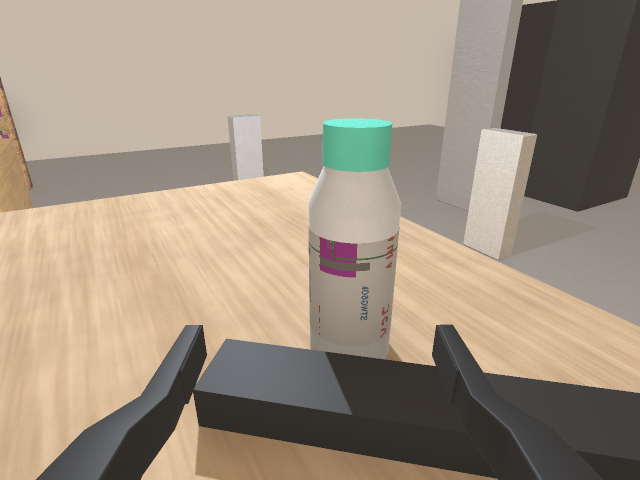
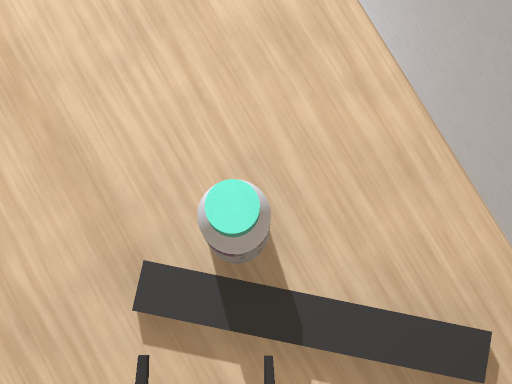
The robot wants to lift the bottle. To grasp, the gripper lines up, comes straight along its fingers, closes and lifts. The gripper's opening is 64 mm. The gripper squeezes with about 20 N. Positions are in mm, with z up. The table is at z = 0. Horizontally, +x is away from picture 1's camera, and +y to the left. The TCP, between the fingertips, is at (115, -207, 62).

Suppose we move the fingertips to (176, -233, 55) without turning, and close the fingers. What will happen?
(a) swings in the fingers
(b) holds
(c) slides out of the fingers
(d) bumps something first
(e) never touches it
c

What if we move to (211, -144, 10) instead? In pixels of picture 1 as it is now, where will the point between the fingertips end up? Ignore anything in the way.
(206, 306)

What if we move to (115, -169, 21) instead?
(202, 444)

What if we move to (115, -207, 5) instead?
(319, 476)

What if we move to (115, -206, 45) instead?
(315, 386)
